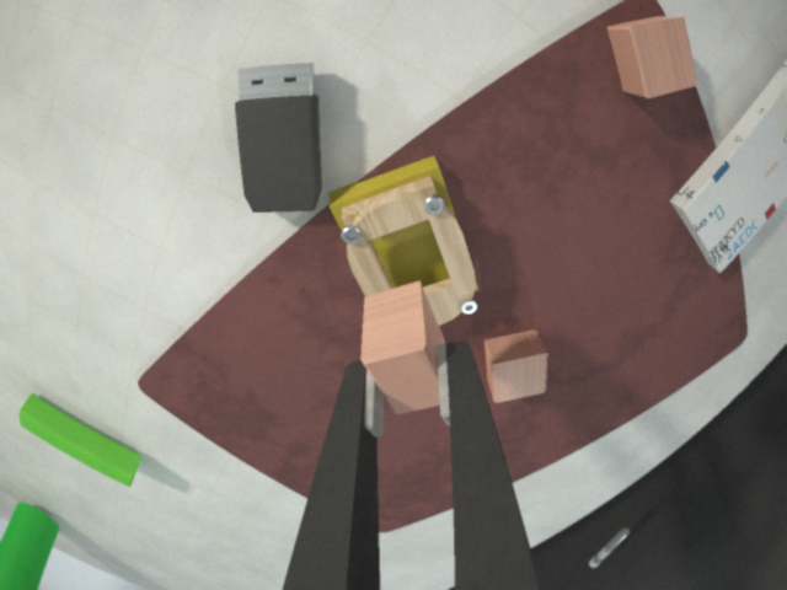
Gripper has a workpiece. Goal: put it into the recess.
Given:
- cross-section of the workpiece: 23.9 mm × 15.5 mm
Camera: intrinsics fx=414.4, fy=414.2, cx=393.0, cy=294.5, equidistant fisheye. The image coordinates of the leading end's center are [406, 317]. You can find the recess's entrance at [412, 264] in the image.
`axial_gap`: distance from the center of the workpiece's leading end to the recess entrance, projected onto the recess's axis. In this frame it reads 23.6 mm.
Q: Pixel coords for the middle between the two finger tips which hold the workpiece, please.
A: [409, 357]
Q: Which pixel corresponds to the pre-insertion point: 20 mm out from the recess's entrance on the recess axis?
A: [420, 304]
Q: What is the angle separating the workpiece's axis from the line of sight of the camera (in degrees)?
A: 43°
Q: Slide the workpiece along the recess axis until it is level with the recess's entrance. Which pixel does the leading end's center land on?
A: [399, 269]
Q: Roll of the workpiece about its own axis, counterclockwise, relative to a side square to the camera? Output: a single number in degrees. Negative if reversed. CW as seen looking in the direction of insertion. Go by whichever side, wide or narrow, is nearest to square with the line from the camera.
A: 17
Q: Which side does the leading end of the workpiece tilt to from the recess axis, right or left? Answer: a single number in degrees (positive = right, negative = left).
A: 4
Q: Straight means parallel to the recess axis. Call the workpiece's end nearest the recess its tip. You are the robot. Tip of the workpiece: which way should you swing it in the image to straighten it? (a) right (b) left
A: b
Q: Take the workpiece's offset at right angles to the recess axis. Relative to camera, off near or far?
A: Far
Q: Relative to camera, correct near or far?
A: Near
